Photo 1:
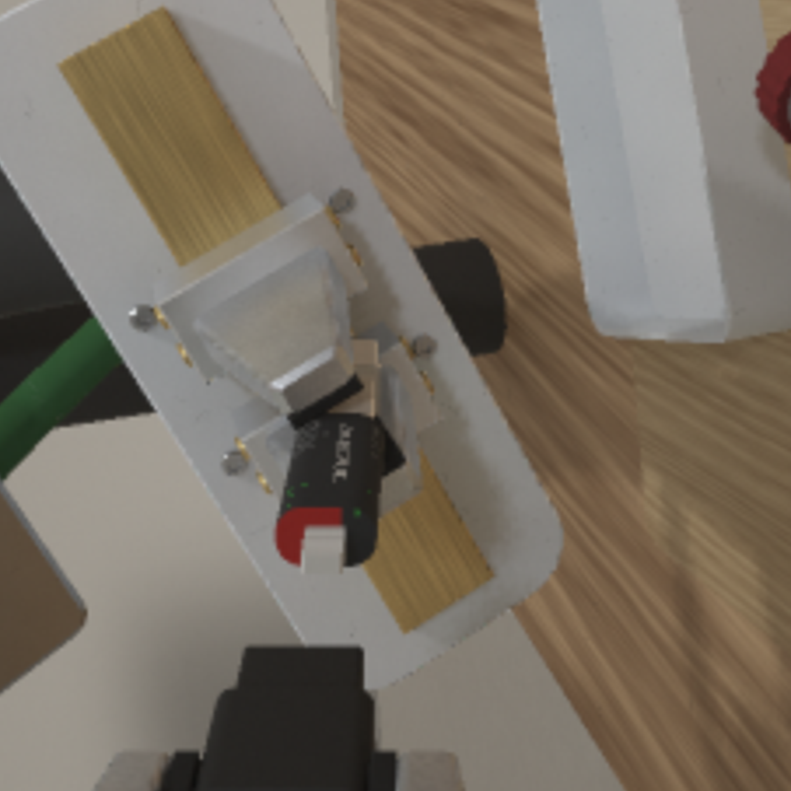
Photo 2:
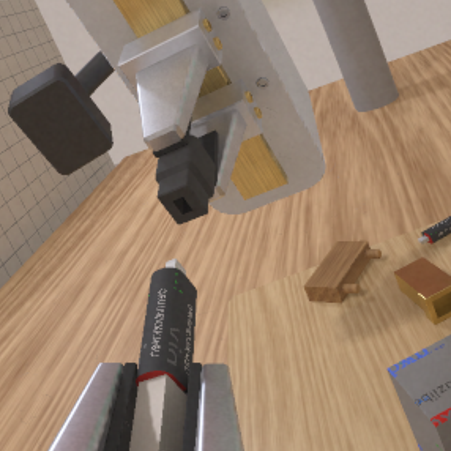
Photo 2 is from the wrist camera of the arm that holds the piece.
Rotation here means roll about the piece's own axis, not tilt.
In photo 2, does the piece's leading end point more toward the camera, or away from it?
Away

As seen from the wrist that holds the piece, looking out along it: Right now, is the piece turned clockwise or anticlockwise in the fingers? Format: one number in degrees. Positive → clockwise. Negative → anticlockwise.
-28
